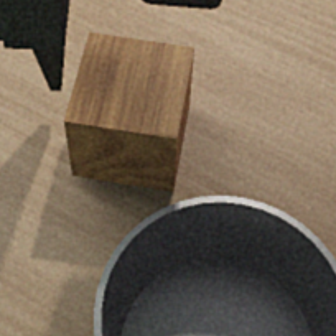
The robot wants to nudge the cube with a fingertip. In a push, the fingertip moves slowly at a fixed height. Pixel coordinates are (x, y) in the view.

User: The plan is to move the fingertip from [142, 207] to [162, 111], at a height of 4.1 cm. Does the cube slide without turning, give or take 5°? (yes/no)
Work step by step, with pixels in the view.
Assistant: In the view, it goes mostly up.
The center of mass is at [131, 112]. Projected to the push's height, it's at [131, 104].
The push's line passes right of the center of mass.
Pushing up, right of the center of mass, turns it counterclockwise.
Answer: no
